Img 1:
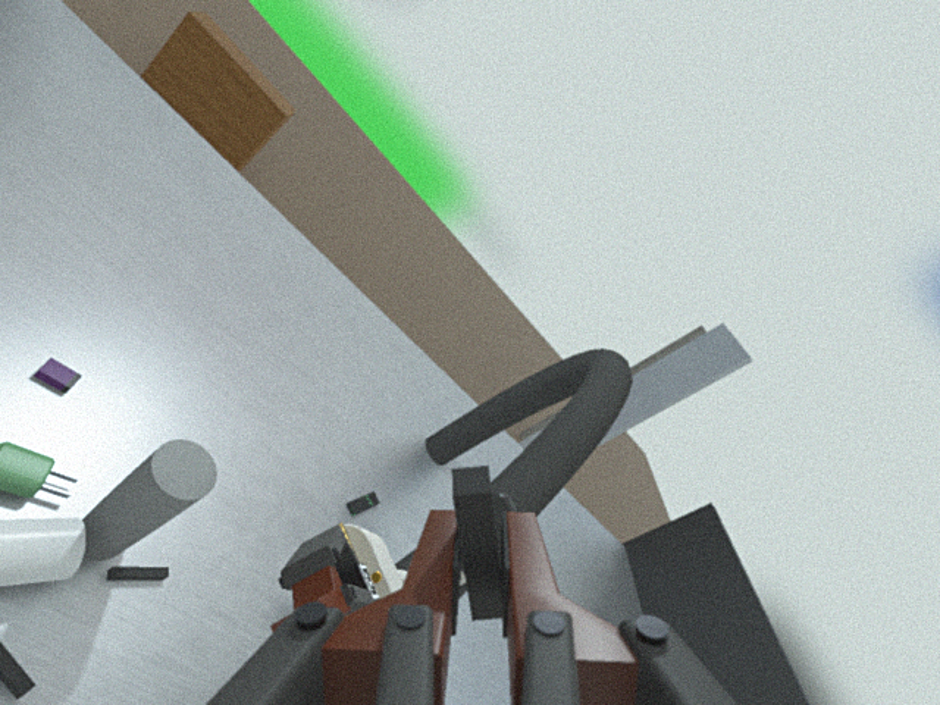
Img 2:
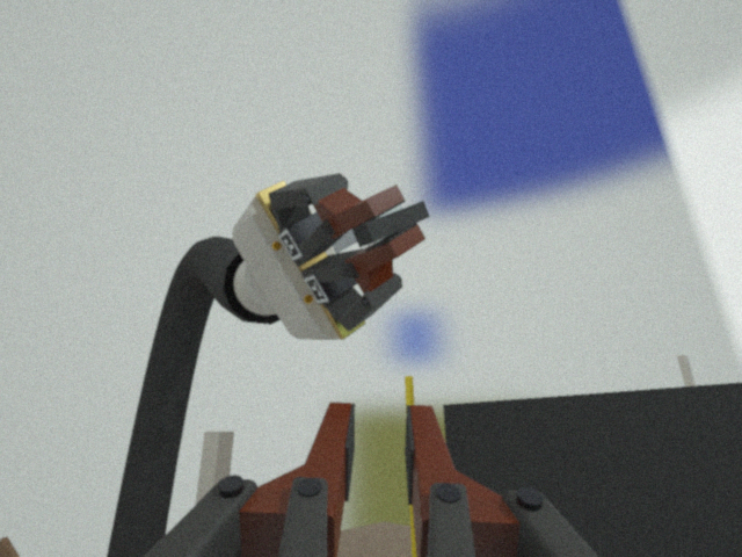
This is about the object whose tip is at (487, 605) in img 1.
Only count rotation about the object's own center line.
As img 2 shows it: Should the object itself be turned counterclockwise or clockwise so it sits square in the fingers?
counterclockwise
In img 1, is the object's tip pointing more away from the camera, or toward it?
away
